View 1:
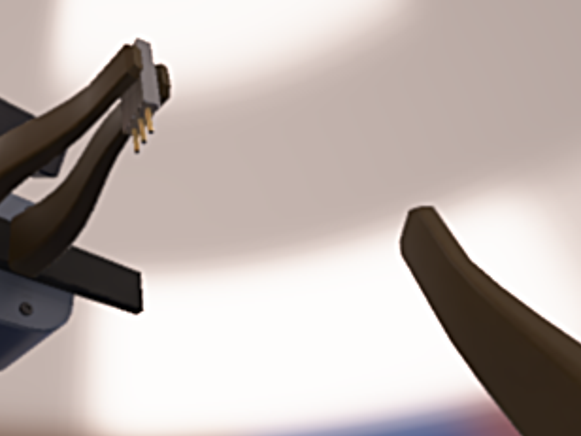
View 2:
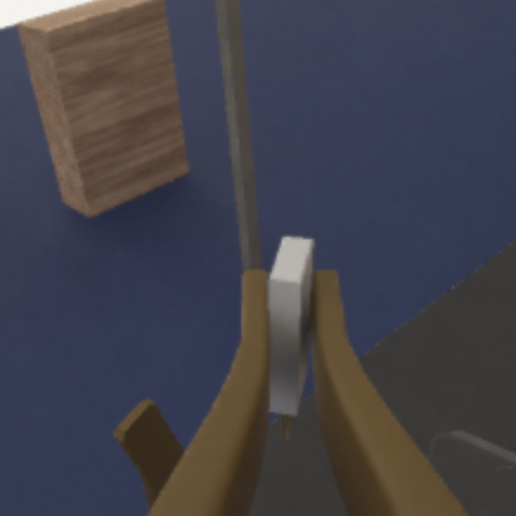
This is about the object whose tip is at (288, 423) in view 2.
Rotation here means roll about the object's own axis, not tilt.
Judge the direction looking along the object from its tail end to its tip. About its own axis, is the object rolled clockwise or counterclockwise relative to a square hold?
clockwise

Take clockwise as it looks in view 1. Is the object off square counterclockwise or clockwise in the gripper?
counterclockwise
